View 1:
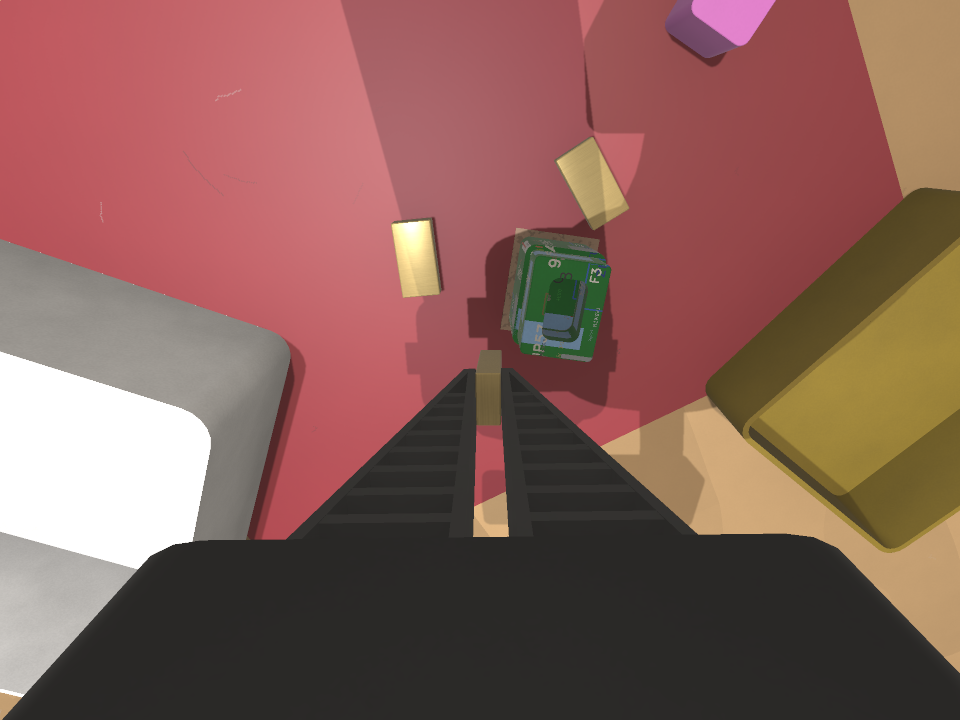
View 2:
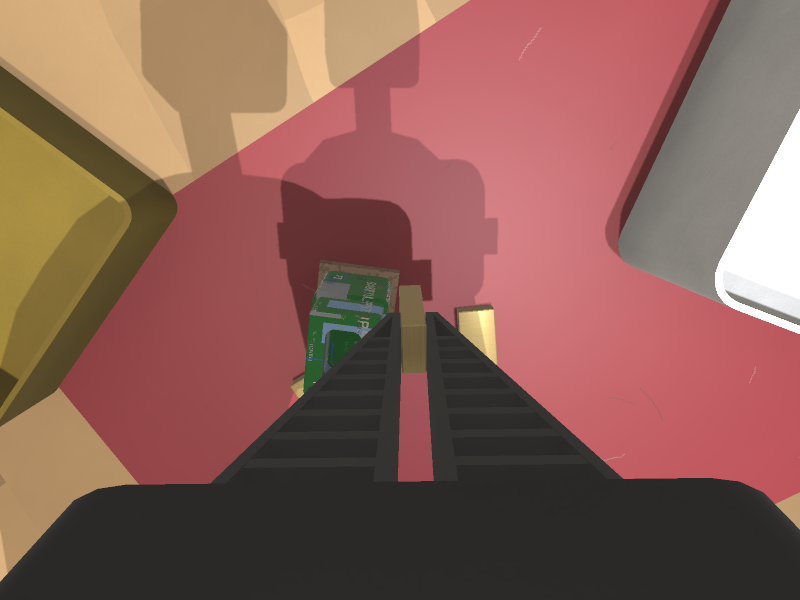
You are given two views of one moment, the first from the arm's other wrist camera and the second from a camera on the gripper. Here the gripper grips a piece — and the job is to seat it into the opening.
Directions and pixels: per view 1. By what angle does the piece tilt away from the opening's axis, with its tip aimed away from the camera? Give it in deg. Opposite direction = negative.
6
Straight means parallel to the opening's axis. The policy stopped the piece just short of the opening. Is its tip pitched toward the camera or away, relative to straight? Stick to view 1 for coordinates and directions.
Its tip is pitched away from the camera.
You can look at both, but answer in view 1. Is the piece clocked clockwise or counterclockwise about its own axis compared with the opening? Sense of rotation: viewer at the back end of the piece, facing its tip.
Counterclockwise
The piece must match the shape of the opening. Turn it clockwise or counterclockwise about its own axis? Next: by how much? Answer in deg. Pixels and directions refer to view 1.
9 degrees clockwise
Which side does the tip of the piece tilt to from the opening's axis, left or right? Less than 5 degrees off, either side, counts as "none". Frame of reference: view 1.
none
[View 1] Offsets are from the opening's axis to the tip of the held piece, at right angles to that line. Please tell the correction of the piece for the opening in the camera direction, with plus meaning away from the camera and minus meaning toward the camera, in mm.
-14 mm
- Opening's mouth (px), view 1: (564,310)
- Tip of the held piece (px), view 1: (491,372)
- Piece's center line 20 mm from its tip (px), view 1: (489,387)
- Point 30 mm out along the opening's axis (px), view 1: (578,333)
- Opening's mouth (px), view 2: (341,358)
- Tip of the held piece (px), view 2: (410,306)
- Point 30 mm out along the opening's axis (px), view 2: (330,396)
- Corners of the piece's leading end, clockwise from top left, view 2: (398,285), (420,284), (420,326), (400,327)
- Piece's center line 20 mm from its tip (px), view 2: (412,330)
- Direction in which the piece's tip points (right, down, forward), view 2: [-0.03, -0.40, 0.92]
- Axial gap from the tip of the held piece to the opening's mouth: 3 mm
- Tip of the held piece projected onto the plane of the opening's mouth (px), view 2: (410,303)
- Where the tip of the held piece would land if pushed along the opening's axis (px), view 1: (491,369)
